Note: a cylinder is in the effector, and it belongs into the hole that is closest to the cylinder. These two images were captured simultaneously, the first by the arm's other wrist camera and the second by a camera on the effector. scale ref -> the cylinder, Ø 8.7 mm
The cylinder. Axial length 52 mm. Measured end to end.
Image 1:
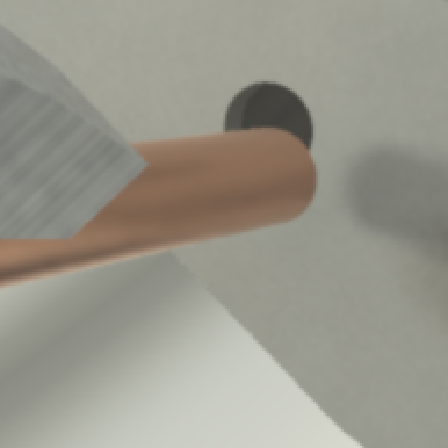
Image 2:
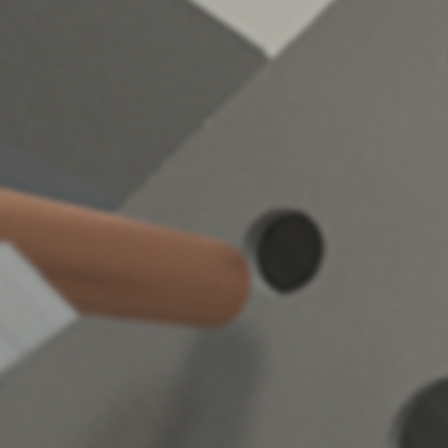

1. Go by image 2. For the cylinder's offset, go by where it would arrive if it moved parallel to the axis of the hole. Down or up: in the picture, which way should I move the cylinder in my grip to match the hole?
up

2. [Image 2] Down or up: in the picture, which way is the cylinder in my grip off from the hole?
down

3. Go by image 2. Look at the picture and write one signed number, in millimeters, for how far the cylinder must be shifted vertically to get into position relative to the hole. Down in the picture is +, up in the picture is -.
-4.7 mm

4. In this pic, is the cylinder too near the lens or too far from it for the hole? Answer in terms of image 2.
Too far
